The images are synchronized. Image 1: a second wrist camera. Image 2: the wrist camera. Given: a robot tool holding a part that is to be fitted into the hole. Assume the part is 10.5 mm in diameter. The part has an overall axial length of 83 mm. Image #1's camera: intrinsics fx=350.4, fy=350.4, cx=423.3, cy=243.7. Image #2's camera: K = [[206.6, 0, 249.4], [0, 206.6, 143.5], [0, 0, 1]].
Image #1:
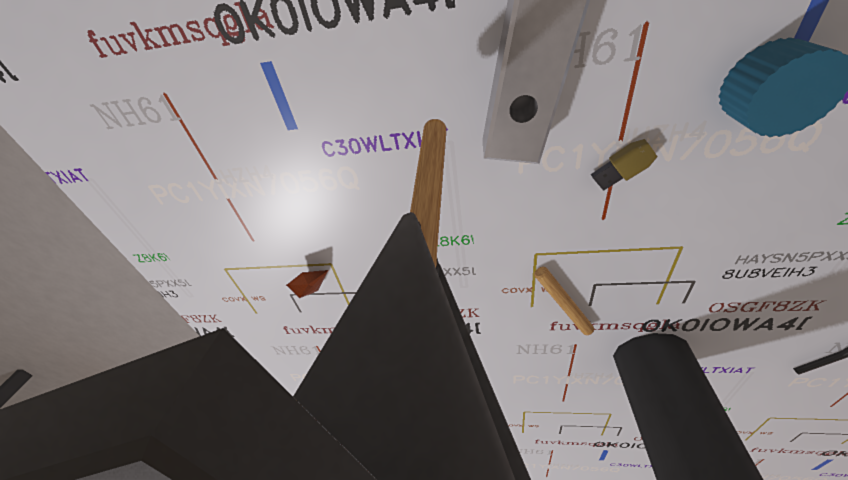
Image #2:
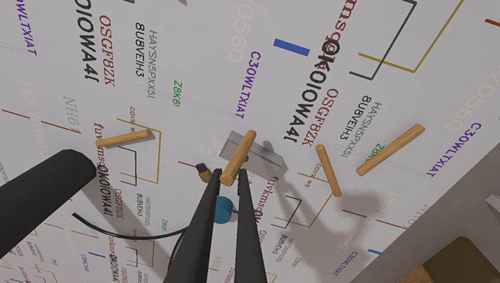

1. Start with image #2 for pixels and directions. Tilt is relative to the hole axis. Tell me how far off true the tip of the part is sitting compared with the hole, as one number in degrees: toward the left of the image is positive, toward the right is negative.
-7°

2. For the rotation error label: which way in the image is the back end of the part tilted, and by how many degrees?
Left, 7°

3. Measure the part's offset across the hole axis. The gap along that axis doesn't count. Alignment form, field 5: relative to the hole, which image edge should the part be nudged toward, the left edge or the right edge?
Left edge

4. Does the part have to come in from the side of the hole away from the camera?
No
